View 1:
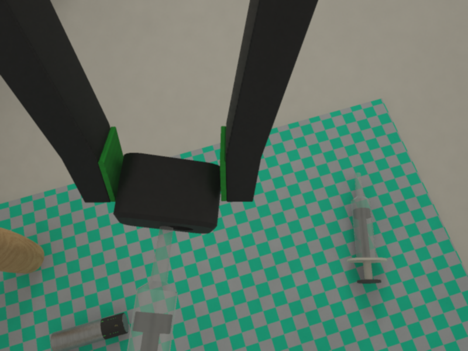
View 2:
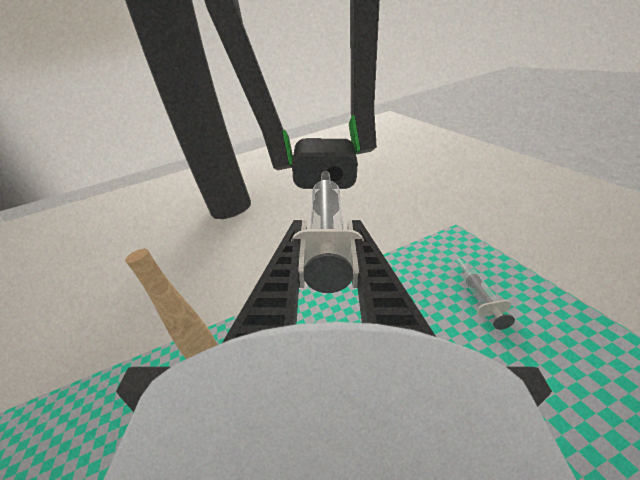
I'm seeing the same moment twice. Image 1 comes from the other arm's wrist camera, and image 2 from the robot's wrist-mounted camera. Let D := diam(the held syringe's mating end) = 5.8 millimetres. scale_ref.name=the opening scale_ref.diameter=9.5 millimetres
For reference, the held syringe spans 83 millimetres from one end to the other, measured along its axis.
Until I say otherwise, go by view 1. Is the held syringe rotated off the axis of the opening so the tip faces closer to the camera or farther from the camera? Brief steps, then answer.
If it were straight, the held syringe would be seen about 82° from end-on
It's seen about 79° from end-on
Its tail end leans 82 - 79 = 3° closer to the camera, so its tip points farther from the camera
So: farther
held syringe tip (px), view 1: (166, 227)
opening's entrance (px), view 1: (180, 228)
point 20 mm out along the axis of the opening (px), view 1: (173, 285)
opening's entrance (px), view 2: (334, 174)
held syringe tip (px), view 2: (325, 174)
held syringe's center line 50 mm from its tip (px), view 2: (326, 222)
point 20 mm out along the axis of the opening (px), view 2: (336, 191)
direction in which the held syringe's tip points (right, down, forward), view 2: [0.00, -0.58, 0.82]
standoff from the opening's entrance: 0.3 mm
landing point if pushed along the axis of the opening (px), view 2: (325, 174)
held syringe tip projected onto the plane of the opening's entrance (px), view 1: (166, 226)
